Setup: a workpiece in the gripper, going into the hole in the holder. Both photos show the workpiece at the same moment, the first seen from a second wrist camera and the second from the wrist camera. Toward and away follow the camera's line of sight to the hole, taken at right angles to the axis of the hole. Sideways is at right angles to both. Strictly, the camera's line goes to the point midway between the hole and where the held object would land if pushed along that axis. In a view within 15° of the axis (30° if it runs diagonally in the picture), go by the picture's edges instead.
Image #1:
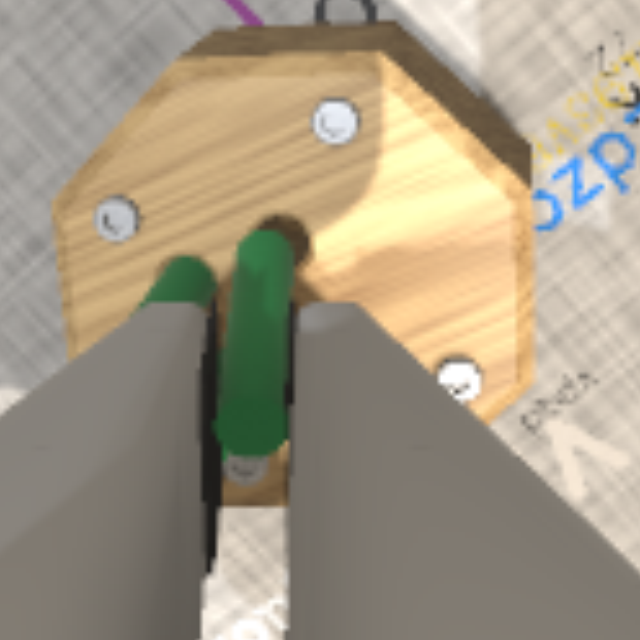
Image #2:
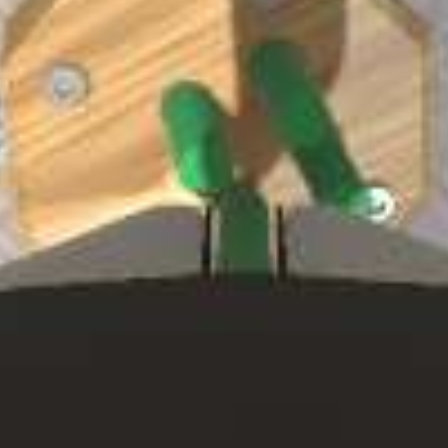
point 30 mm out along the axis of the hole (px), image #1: [228, 344]
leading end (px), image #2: [244, 213]
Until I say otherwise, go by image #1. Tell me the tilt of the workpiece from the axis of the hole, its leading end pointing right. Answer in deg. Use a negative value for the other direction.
-9
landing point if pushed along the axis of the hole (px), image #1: [273, 239]
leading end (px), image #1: [264, 256]
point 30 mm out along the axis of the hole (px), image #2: [267, 306]
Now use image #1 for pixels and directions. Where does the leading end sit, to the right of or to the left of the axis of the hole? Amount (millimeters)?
left, 0.9 mm
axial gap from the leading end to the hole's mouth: 6.1 mm
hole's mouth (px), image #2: [231, 188]
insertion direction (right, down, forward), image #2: [-0.12, -0.31, 0.94]
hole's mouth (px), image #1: [280, 245]
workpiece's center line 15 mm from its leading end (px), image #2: [244, 257]
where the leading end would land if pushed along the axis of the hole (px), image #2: [237, 192]
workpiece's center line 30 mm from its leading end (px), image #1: [253, 402]
